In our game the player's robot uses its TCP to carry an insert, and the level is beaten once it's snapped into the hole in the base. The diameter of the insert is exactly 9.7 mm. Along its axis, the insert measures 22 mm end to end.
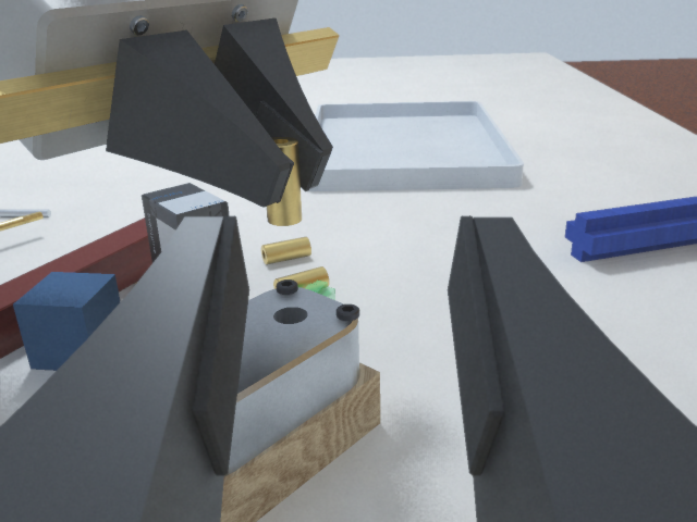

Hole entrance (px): [290, 315]
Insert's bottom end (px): [284, 219]
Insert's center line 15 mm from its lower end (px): [281, 167]
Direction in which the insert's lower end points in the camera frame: [0.02, 0.90, 0.43]
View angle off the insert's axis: 68 deg
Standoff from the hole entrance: 28.8 mm
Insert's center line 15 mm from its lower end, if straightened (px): [281, 167]
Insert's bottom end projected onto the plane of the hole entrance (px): [291, 310]

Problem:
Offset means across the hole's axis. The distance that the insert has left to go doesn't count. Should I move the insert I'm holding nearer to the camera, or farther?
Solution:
I should move it nearer.

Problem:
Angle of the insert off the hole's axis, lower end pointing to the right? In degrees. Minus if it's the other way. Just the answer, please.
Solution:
-1

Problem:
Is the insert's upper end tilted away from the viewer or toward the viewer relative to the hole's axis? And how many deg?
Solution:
0 deg
